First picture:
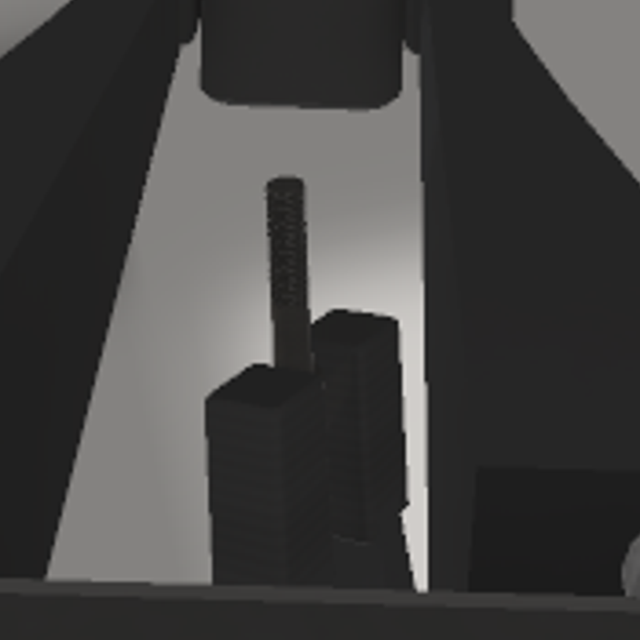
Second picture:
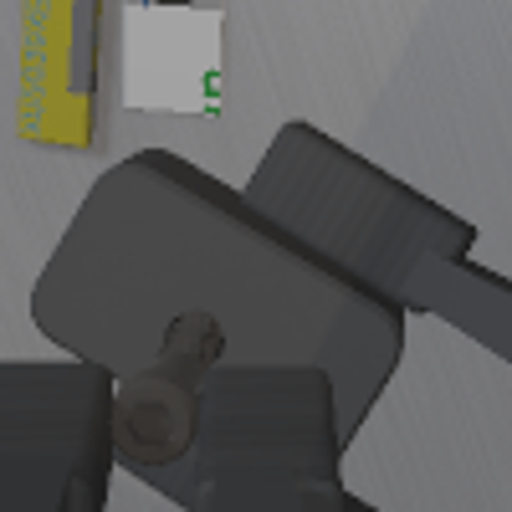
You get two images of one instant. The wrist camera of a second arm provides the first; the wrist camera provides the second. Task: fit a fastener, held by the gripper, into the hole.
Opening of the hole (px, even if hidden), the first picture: x=330, y=48
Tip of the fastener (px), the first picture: x=285, y=183
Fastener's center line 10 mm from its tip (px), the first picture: x=289, y=280
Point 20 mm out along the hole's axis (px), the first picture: x=322, y=241
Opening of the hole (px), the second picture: x=194, y=341
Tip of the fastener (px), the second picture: x=197, y=333
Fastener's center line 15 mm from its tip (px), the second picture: x=169, y=388
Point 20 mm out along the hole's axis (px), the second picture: x=163, y=391
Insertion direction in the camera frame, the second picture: [0.06, -0.12, 0.99]
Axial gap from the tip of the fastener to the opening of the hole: 14.1 mm
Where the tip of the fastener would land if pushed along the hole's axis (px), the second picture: x=216, y=303
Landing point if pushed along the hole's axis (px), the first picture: x=289, y=46
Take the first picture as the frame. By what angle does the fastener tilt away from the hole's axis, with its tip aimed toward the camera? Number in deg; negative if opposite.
-2
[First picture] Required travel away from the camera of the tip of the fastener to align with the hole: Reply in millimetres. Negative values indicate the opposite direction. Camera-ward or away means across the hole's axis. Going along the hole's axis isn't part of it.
-0.2
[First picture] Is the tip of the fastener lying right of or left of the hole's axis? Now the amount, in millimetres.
4.0 mm left
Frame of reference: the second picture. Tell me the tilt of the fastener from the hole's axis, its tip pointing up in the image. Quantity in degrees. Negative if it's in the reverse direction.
+5
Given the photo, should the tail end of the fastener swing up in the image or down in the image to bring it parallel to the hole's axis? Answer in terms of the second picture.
Up
